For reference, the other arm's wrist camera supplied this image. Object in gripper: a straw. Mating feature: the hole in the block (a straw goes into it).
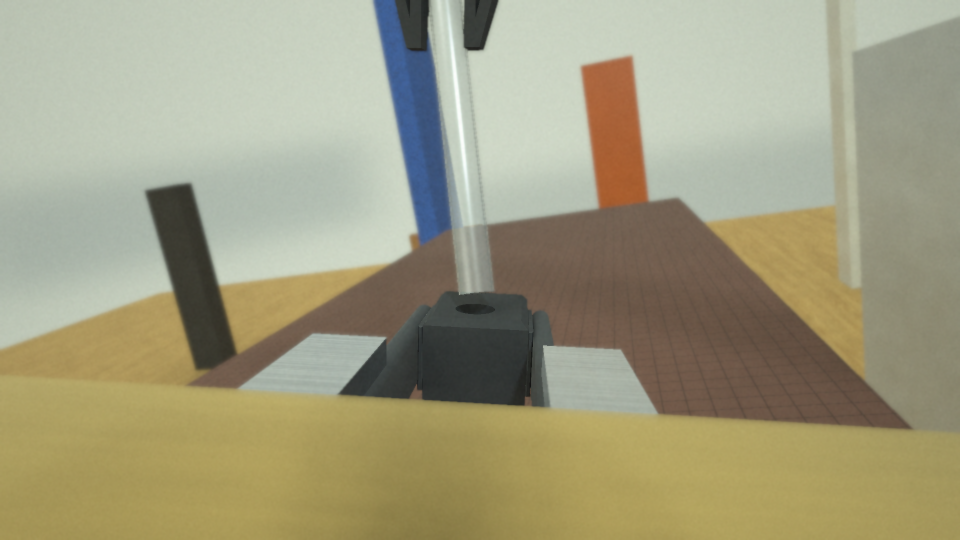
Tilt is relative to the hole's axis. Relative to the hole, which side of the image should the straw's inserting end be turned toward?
Left
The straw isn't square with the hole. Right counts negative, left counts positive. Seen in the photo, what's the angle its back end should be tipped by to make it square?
-8°
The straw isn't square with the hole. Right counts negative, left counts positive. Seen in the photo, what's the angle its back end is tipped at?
8°
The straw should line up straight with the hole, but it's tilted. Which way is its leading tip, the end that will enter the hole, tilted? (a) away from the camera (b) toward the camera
b
